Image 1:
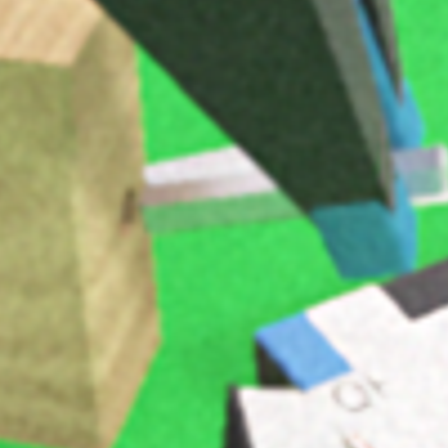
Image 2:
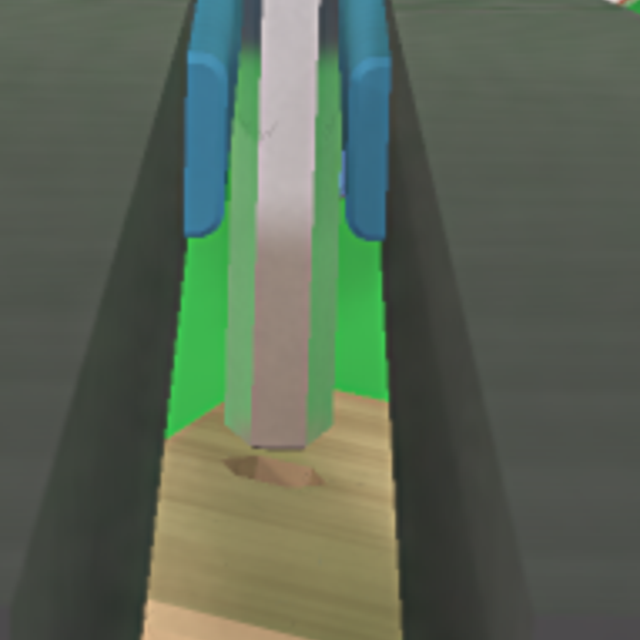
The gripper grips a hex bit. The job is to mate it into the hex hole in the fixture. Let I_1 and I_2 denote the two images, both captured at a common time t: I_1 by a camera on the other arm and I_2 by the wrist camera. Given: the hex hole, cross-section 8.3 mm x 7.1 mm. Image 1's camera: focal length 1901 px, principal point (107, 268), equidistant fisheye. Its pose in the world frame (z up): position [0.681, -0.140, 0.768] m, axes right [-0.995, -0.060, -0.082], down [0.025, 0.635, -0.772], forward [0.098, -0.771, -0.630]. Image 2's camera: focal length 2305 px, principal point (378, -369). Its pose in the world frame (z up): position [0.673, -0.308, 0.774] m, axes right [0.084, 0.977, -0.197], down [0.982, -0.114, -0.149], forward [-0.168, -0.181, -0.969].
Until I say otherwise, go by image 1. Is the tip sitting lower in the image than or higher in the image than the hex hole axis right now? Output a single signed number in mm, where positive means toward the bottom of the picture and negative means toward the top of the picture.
-0.6
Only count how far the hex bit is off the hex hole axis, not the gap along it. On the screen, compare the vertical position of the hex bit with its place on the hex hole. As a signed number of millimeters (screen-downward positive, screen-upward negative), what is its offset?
-0.6 mm
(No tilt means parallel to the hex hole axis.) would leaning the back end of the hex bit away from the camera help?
yes
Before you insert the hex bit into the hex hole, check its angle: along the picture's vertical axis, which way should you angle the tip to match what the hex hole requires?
Up
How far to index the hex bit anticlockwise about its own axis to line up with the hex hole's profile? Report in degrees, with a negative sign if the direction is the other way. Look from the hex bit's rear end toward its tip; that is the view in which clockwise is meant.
-15
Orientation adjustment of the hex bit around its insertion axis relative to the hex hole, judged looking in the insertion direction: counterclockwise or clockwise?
clockwise
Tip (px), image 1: (147, 211)
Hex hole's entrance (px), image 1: (127, 213)
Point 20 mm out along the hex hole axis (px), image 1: (264, 232)
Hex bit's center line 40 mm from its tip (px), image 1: (423, 175)
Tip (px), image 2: (278, 431)
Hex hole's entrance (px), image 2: (273, 471)
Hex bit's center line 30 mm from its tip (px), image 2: (290, 28)
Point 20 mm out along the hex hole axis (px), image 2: (321, 194)
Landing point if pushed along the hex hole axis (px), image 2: (271, 473)
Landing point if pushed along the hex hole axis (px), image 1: (127, 208)
